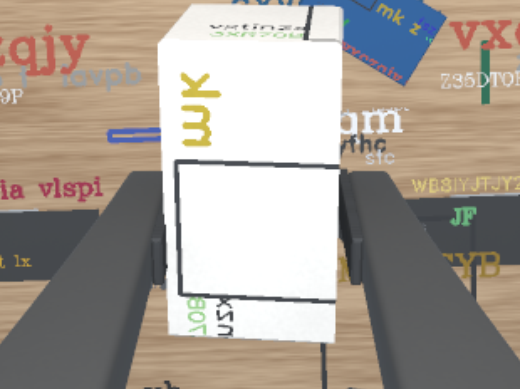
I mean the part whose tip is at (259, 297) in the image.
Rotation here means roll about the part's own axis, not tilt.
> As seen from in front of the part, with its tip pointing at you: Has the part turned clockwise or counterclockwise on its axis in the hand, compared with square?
counterclockwise

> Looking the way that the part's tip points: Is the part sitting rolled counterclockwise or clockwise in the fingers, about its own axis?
clockwise

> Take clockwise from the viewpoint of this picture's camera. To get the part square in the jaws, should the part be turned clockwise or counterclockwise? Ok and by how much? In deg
4.9° counterclockwise

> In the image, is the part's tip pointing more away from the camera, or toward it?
away
